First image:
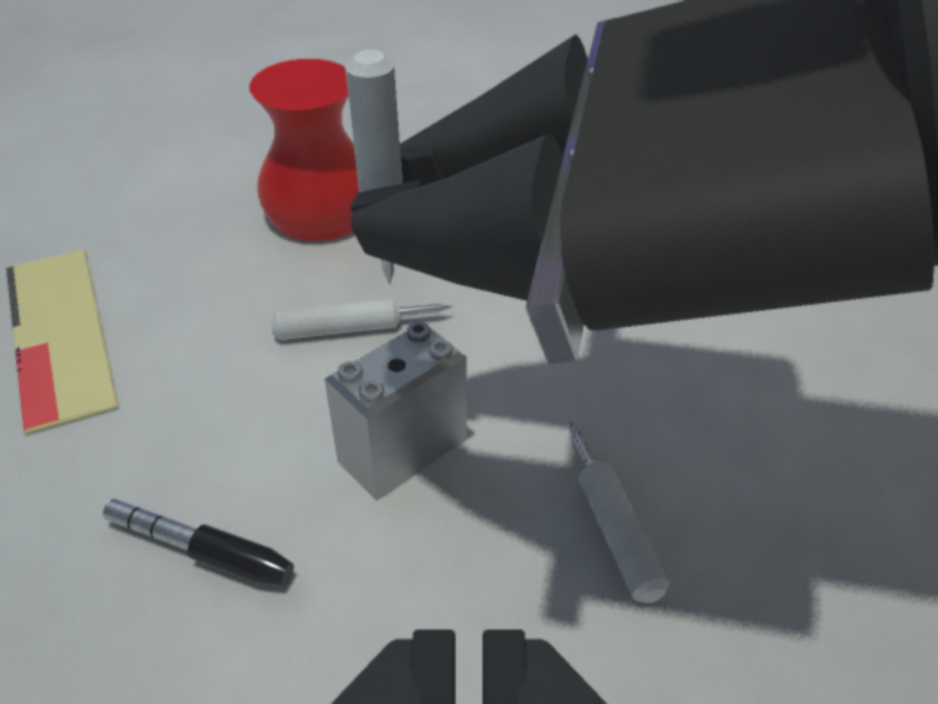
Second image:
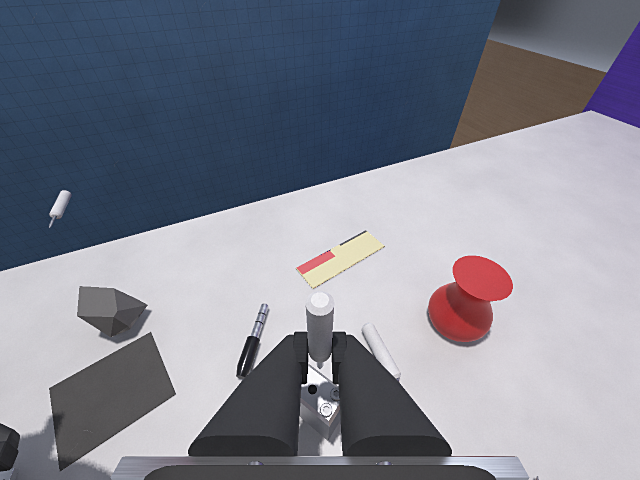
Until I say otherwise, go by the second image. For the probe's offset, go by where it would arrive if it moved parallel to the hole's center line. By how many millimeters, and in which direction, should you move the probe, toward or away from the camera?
1.5 mm toward the camera

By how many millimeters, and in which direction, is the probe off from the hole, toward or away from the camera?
1.5 mm away from the camera

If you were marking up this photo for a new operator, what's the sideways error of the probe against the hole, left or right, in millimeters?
Right, 4.3 mm
